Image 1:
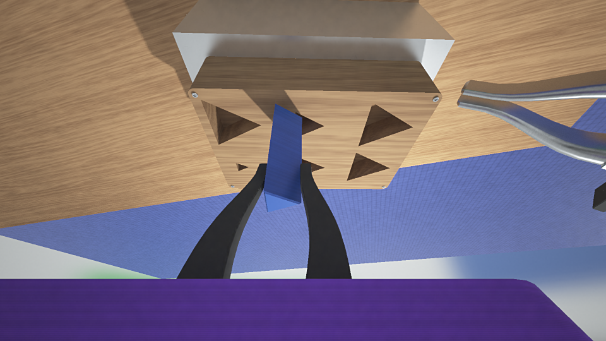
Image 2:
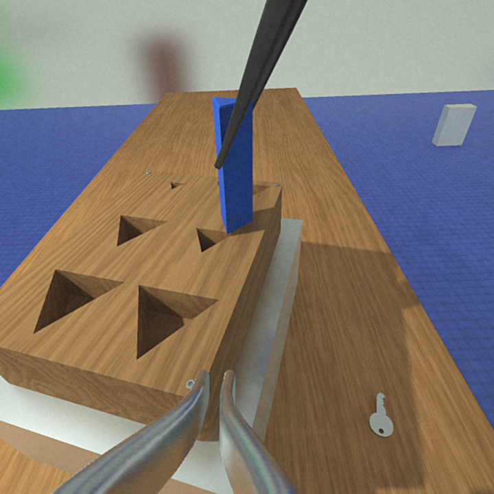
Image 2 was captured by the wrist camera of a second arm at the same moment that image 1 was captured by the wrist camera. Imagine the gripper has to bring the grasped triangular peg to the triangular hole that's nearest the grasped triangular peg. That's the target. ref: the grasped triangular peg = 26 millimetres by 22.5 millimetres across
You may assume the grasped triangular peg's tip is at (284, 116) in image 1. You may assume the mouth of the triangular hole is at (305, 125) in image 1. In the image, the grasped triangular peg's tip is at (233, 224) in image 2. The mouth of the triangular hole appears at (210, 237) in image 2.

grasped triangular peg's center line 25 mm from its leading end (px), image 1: (283, 135)
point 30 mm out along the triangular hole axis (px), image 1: (305, 150)
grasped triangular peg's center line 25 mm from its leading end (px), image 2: (232, 195)
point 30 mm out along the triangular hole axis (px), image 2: (205, 201)
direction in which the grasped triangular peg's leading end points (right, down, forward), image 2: [0.00, 0.78, 0.63]
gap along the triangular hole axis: 1.1 mm
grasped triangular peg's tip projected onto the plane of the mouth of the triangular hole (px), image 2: (233, 225)
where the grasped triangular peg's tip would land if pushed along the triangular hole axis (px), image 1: (284, 115)
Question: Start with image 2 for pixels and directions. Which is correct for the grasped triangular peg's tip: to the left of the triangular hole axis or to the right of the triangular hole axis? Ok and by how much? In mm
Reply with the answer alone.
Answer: right, 18.0 mm
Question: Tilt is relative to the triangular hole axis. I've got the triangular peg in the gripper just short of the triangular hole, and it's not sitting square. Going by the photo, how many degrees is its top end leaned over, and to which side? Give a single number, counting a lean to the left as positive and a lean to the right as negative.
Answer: -1.8°
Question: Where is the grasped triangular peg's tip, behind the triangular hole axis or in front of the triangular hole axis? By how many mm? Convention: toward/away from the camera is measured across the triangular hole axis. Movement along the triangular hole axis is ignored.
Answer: behind, 12.2 mm
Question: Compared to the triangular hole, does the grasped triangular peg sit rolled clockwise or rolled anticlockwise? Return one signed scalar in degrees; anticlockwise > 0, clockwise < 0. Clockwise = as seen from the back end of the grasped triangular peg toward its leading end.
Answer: -1.0
